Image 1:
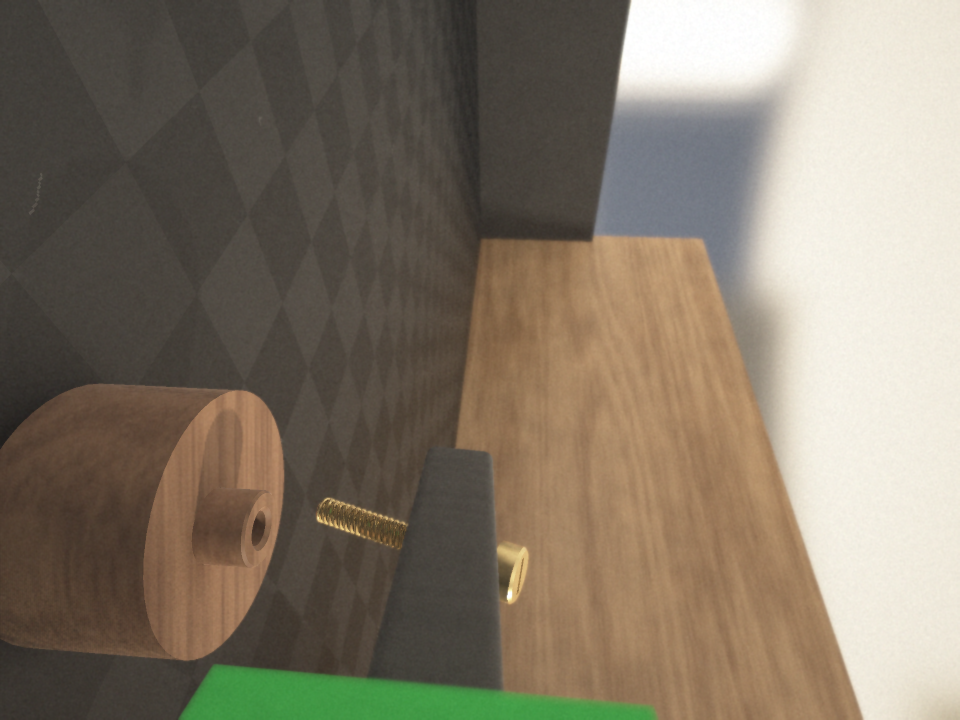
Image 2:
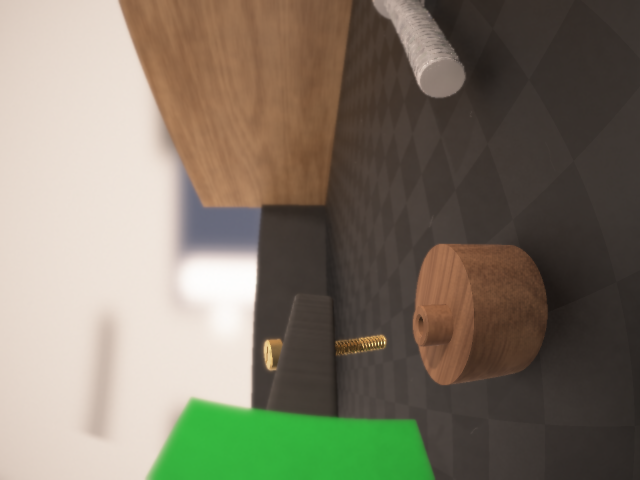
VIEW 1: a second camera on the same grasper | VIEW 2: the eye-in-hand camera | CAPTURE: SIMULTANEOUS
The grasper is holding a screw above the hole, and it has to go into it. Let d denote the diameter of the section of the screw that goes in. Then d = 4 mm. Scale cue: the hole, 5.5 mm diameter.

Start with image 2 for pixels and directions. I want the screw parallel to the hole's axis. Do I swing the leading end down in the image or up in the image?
down
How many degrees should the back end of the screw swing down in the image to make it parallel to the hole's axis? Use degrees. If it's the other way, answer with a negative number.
-5.1
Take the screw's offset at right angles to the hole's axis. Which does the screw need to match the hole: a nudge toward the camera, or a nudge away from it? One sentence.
It needs a nudge toward the camera.
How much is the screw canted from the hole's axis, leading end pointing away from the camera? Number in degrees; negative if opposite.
18.3
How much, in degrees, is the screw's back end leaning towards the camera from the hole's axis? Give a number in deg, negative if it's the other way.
18.3
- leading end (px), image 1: [323, 509]
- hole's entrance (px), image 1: [262, 528]
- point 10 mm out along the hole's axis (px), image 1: [322, 532]
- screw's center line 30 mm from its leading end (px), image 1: [500, 569]
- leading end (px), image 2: [383, 341]
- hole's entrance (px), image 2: [419, 326]
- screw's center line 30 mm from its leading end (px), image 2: [278, 354]
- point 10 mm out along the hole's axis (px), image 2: [385, 327]
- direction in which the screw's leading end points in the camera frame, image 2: [0.92, 0.02, 0.39]
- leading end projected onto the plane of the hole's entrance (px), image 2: [417, 339]
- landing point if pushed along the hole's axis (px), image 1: [259, 505]
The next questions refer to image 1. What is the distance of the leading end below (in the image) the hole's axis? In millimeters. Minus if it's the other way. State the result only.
-3.5
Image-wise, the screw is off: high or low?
High
